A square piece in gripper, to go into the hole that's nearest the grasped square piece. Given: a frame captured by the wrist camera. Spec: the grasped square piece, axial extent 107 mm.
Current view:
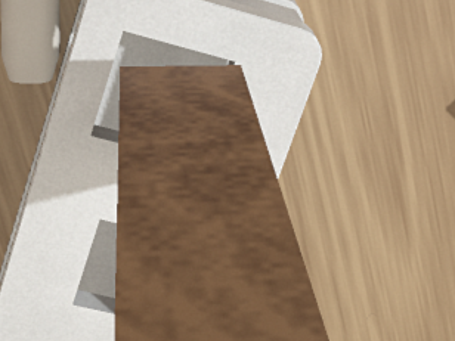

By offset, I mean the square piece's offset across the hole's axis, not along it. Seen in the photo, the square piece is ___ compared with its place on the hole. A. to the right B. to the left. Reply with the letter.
A
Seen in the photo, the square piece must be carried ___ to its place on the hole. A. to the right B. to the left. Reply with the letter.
B
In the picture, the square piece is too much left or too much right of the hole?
Too much right
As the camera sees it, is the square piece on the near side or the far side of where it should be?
the far side
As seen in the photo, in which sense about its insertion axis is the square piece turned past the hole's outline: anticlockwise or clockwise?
anticlockwise
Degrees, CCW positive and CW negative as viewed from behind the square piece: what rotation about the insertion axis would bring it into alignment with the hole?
-17°
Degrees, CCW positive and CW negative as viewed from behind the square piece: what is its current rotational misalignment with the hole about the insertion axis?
17°
